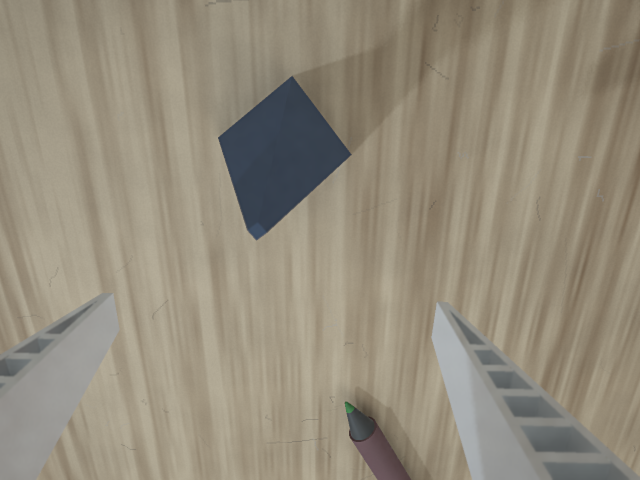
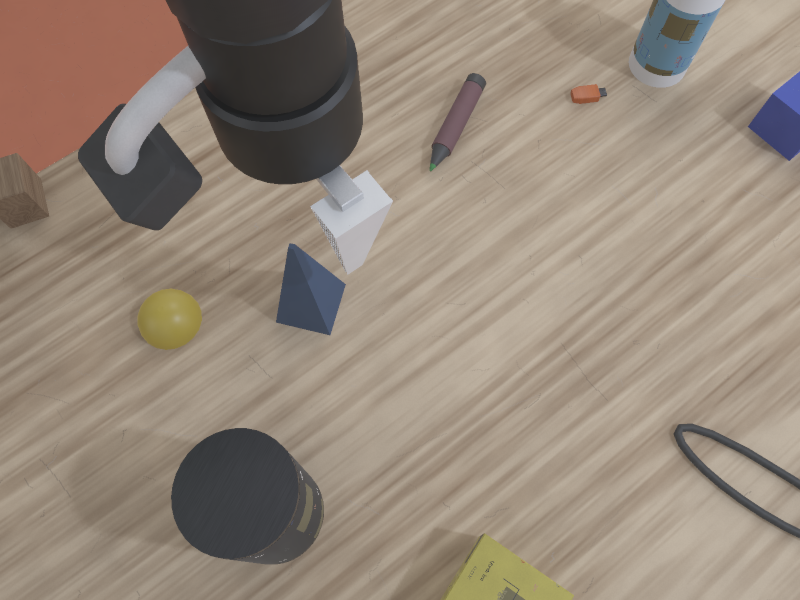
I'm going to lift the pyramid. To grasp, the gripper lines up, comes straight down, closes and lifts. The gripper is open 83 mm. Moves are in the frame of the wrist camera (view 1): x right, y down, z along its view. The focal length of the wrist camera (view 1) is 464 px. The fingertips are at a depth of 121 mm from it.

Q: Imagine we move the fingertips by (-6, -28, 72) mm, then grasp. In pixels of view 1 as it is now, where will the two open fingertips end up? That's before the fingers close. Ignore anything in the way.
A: (179, 217) and (378, 223)

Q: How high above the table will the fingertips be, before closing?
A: 27 mm

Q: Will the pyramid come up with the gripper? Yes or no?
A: No

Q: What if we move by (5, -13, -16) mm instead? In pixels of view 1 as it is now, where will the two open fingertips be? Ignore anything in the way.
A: (107, 264) and (473, 273)

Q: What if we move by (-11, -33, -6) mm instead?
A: (63, 184) and (397, 193)

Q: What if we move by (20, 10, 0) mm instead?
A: (192, 350) and (509, 359)

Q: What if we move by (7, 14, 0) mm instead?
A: (141, 363) and (459, 371)

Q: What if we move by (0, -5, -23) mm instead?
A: (67, 304) and (461, 314)

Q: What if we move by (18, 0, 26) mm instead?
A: (210, 299) and (472, 306)

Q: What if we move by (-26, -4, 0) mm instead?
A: (17, 297) and (336, 306)

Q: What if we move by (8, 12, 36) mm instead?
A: (185, 329) and (430, 336)
